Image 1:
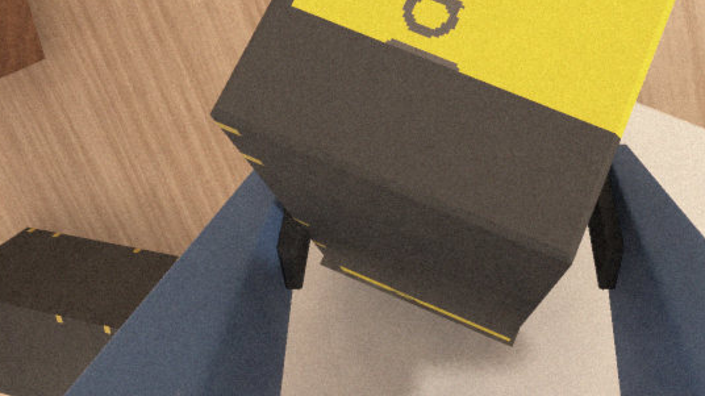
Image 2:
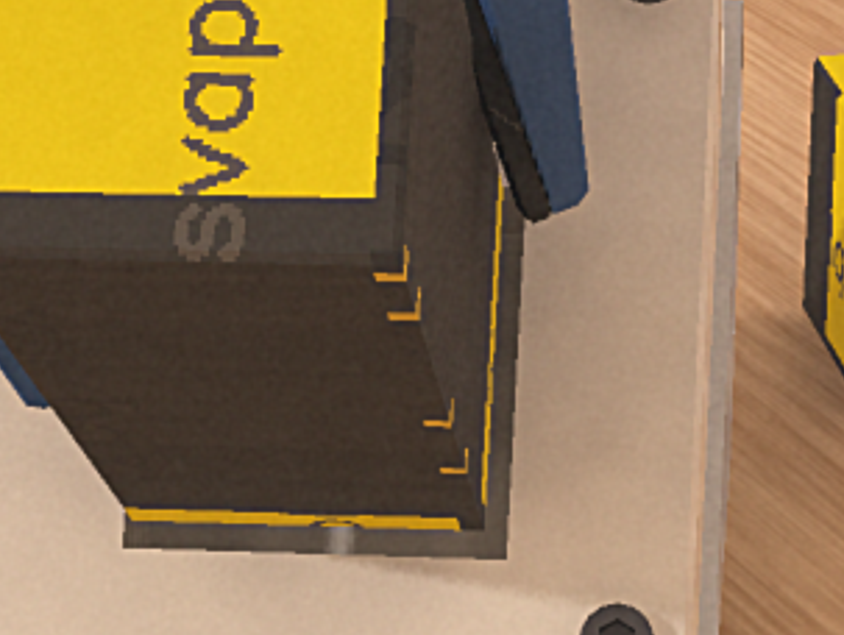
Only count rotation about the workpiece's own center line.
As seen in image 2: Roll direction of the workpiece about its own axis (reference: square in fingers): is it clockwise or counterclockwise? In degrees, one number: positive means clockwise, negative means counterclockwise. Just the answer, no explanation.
23.1
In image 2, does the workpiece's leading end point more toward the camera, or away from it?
Away
